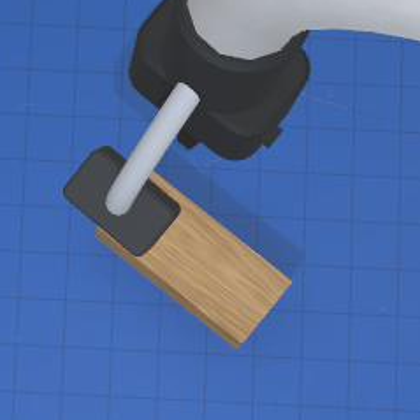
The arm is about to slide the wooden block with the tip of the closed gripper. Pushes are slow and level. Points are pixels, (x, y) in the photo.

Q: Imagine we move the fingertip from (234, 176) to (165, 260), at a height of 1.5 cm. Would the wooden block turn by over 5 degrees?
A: Yes.
